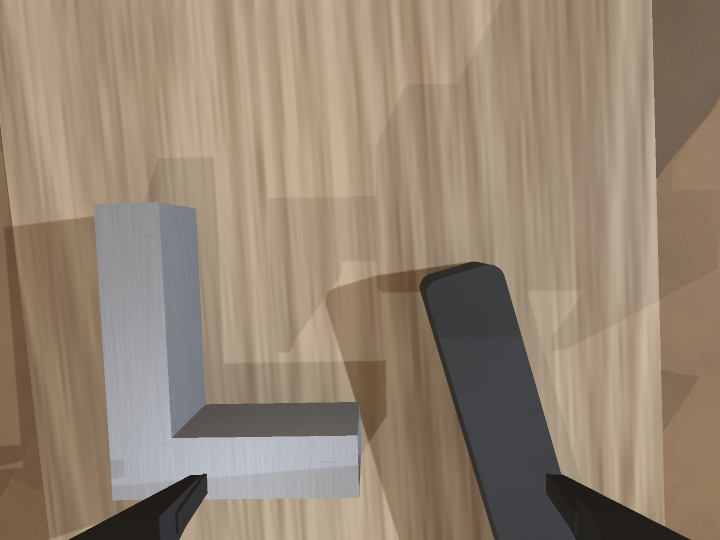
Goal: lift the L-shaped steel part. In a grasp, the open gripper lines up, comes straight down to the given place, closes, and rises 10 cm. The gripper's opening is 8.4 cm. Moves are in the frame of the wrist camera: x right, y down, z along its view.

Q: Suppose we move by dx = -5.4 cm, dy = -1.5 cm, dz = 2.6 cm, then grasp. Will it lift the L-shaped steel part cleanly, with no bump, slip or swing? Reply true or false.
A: true
